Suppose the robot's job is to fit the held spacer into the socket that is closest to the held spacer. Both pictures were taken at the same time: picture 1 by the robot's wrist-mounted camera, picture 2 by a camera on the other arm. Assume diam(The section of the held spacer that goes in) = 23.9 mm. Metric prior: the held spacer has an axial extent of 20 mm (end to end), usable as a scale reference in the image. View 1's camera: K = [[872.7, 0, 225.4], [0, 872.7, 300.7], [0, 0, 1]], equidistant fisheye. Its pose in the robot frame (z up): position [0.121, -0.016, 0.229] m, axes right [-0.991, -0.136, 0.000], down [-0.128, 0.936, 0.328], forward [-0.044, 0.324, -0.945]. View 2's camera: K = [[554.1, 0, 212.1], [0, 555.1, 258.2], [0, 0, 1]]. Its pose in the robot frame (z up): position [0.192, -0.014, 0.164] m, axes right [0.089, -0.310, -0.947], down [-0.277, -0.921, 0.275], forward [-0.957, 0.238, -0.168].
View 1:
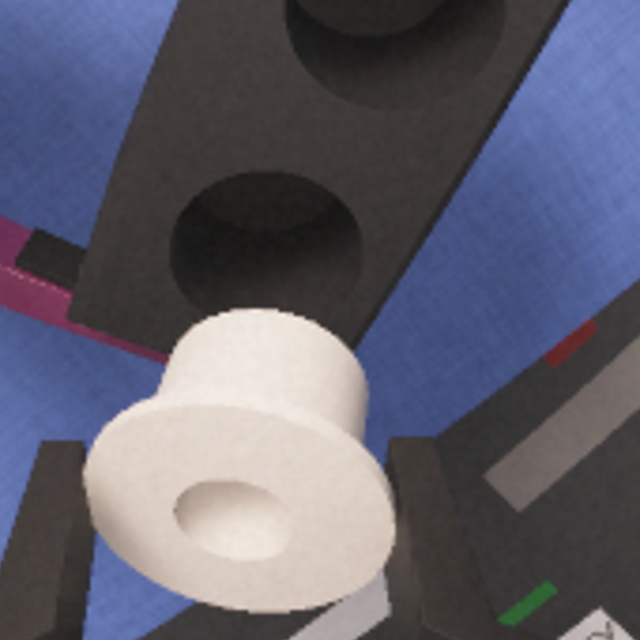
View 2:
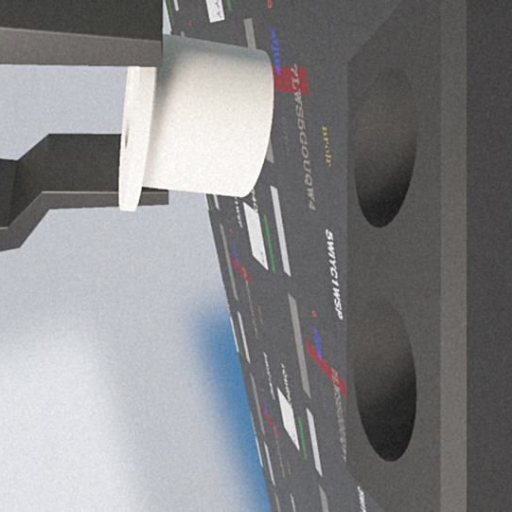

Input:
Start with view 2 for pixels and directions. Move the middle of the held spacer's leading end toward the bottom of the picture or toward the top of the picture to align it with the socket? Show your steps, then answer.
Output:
Leading end at [249, 125], socket at [381, 149]
Gap along the axis ≈ 22.2 mm
Pushed straight in, it lands at [377, 129]
Its miss has a component of 19.3 px toward the top of the picture
Scale that way ≈ 6.06 px/mm
Offset = 19.3 / 6.06 = 3.2 mm
Final answer: down
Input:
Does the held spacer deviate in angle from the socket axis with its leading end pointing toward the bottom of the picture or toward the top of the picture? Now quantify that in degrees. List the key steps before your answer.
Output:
Leading end at [249, 125]
20 mm back along its center line: [129, 109]
If it were straight, that would be at [128, 121]
The difference has a component of 11.7 px toward the top of the picture
At about 6.38 px/mm, that's 11.7 / 6.38 = 1.8 mm
Its back end leans asin(1.8 / 20) = 5° that way, so its leading end points toward the bottom of the picture
Final answer: down, 5°
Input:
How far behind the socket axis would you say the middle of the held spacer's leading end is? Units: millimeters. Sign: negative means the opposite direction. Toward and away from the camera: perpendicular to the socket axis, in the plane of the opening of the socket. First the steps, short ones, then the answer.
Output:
View 2: leading end at [249, 125], socket at [381, 149]
View 1: leading end at [266, 391], socket at [266, 257]
Let g be the gap along the axis, d the offset away from view 2's camera, and s the offset downward in view 2
s ≈ -3.2 mm
In view 2 it looks 21.6 mm out along the axis: 0.93 g + 0.37 d + 0.01 s = 21.6
In view 1 it looks 0.2 mm across the axis (right is positive): 0.79 d + 0.61 s = 0.2
Solving: g = 22.2 mm, d = 2.7 mm
Final answer: 2.7
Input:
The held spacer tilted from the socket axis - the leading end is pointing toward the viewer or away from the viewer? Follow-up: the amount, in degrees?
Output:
away, 7°
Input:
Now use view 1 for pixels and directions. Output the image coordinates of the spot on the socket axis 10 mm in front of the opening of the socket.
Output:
[266, 301]
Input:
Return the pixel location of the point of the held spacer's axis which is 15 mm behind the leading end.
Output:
[243, 485]
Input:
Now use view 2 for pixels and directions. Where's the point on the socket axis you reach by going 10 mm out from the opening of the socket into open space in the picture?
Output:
[323, 147]
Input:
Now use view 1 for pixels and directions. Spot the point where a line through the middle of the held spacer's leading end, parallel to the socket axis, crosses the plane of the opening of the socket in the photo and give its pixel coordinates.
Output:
[267, 282]
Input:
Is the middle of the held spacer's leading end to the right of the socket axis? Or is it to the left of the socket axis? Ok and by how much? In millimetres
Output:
right, 0.2 mm
